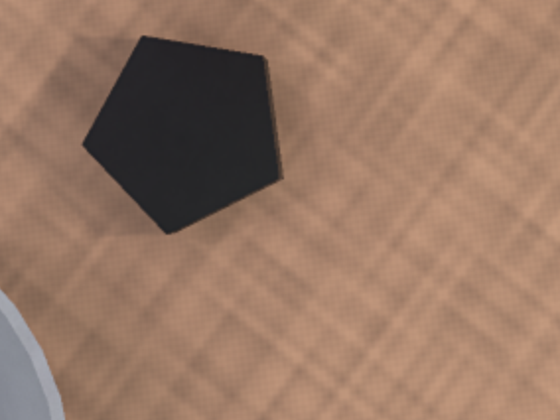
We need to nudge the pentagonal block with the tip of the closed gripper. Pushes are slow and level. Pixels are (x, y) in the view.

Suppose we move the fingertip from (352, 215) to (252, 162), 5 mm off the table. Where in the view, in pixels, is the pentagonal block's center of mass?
(189, 130)

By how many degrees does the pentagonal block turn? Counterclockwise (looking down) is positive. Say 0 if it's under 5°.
0
